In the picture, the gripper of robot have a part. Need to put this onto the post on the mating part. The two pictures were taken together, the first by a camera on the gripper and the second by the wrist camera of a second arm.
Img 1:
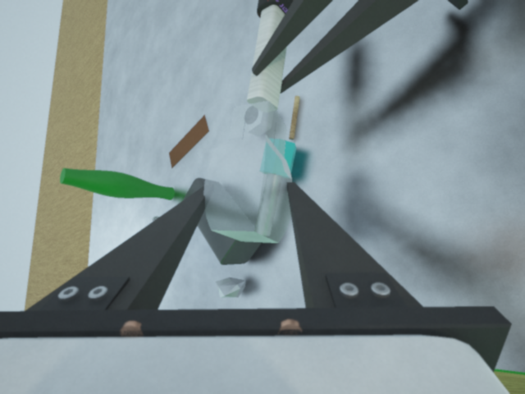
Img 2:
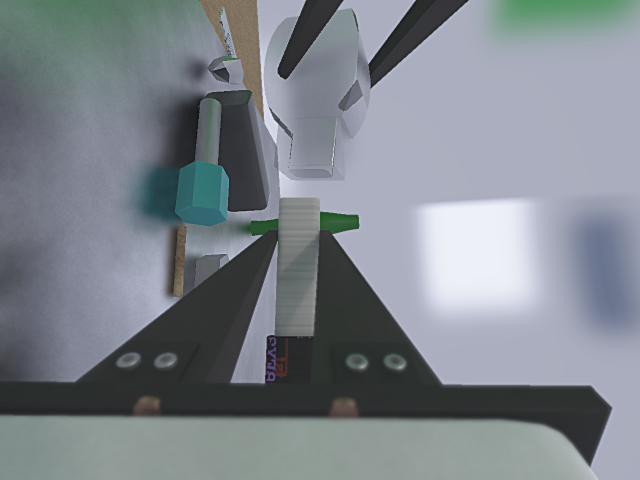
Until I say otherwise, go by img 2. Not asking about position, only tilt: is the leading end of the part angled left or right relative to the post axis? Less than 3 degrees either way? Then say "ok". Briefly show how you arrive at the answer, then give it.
Leading end at [310, 173]
50 mm back along its center line: [319, 84]
If it were straight, that would be at [311, 91]
The difference has a component of 7.6 px right
At about 1.81 px/mm, that's 7.6 / 1.81 = 4.2 mm
Its rear end leans asin(4.2 / 50) = 5° that way, so its leading end points left
Final answer: left

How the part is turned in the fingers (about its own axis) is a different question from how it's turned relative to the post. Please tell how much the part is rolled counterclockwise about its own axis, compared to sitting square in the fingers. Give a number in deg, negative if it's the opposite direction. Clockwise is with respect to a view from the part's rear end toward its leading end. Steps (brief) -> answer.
Across its leading end, its midline runs from [282, 173] to [340, 173]
Square in the fingers, that would run from [288, 176] to [335, 169]
So it's rolled about 22° counterclockwise
Final answer: 22

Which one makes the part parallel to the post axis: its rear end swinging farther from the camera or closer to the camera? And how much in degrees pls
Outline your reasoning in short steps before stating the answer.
Leading end at [310, 173]
50 mm back along its center line: [319, 84]
If it were straight, that would be at [311, 91]
The difference has a component of 8.5 px closer to the camera
At about 1.21 px/mm, that's 8.5 / 1.21 = 7.0 mm
Its rear end leans asin(7.0 / 50) = 8° that way, so its leading end points farther from the camera
Final answer: 8 degrees farther

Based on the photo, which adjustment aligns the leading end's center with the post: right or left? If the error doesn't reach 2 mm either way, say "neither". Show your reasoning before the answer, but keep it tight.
Leading end at [310, 173], post at [300, 202]
Gap along the axis ≈ 13.6 mm
Pushed straight on, it lands at [310, 197]
Its miss has a component of 10.2 px right
Scale that way ≈ 1.89 px/mm
Offset = 10.2 / 1.89 = 5.4 mm
Final answer: left

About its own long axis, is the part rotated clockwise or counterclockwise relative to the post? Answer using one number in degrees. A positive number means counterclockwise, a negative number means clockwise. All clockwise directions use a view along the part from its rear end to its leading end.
-16

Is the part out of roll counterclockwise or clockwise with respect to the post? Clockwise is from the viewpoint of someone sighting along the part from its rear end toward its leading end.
clockwise

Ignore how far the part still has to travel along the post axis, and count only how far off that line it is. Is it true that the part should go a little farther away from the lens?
Yes

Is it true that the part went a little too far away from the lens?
No

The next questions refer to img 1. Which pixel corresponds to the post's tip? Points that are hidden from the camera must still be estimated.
[262, 104]

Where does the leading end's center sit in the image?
[261, 117]

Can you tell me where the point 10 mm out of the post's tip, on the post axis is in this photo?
[260, 118]

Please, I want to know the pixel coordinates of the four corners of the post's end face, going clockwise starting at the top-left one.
[244, 100], [260, 95], [280, 109], [264, 113]

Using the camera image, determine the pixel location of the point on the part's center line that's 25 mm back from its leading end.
[257, 151]

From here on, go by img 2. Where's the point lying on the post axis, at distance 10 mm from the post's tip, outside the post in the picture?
[300, 184]

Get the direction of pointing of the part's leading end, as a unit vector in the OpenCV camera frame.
[-0.10, 0.99, -0.10]

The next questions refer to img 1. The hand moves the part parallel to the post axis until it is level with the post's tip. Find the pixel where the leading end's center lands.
[264, 99]

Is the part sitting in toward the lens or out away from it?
in

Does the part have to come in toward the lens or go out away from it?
out

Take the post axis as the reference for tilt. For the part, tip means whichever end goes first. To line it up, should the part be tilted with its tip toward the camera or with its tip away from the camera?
Tilt it 9° with its tip toward the camera.

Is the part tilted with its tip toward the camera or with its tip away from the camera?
It's tilted 9° with its tip away from the camera.
